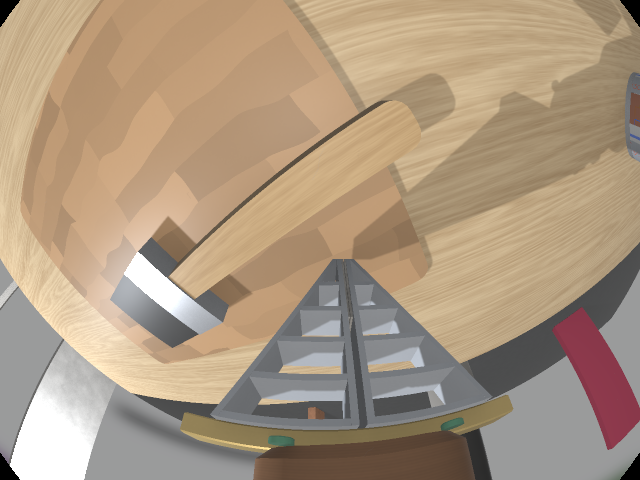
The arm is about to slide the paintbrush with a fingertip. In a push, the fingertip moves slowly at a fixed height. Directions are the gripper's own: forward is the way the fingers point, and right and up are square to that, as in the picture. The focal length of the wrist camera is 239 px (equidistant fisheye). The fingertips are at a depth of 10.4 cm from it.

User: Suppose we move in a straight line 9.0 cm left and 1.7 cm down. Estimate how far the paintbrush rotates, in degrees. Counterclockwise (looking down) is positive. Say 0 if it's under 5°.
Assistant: 0
